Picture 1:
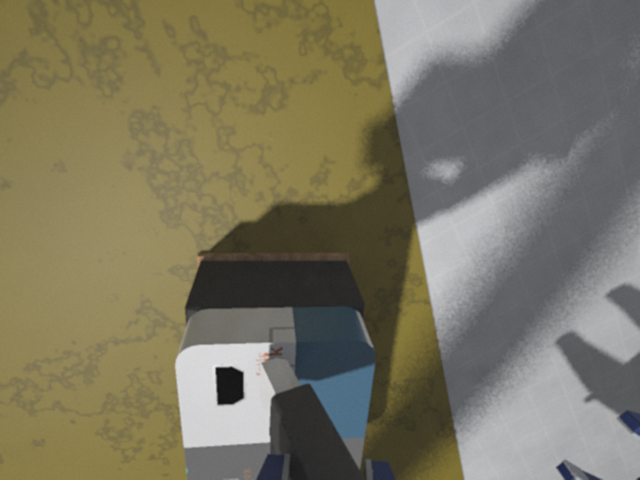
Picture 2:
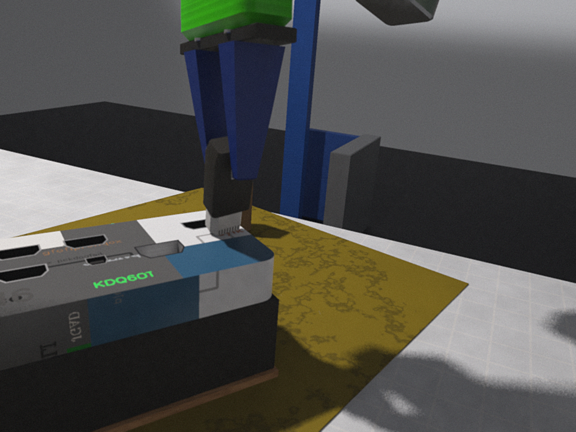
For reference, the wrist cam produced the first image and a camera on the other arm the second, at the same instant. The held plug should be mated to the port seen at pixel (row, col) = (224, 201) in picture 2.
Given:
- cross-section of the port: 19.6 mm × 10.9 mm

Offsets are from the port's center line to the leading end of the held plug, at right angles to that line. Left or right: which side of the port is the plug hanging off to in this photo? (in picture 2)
right
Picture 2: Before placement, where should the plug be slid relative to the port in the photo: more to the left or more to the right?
It should be slid more to the left.
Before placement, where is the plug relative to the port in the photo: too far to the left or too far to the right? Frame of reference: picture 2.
It's too far to the right.
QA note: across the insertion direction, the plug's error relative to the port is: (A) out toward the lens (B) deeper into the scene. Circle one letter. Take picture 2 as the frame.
A
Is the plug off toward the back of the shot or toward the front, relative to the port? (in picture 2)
Toward the front
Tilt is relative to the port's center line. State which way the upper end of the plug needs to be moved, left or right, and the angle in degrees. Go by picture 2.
Left, 2.0 degrees
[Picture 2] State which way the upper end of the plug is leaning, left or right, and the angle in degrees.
Right, 2.0 degrees
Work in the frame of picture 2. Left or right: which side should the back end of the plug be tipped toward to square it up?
Left
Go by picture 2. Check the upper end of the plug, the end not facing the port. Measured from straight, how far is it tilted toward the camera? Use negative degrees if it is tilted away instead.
21.3°
